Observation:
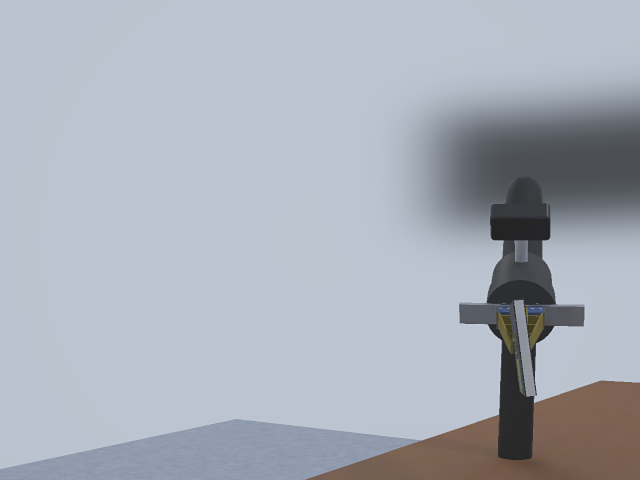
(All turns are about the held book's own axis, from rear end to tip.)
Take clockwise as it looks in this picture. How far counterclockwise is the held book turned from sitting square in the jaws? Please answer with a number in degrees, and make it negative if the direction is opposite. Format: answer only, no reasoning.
7.3
